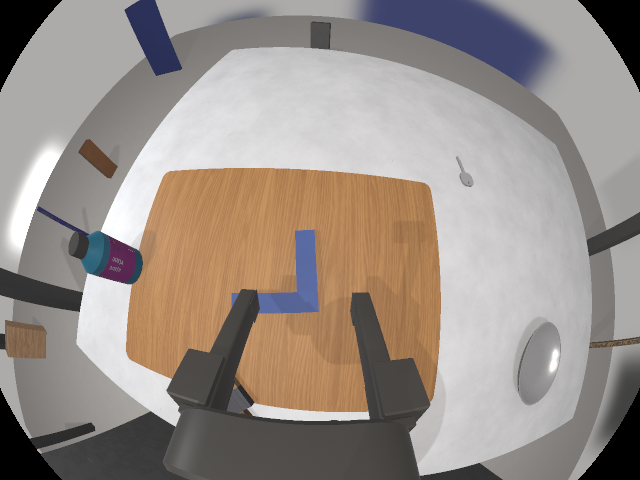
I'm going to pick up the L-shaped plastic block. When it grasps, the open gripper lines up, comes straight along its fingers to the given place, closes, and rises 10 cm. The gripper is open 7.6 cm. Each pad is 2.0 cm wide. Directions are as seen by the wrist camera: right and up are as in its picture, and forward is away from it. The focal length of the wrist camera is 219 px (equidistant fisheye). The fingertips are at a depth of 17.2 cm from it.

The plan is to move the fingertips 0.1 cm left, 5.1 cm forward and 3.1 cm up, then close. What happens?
It's held firmly, and lifts cleanly.

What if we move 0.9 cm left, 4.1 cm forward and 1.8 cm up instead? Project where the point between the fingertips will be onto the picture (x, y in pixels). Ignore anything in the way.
[297, 271]

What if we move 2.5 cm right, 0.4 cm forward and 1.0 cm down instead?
[335, 311]
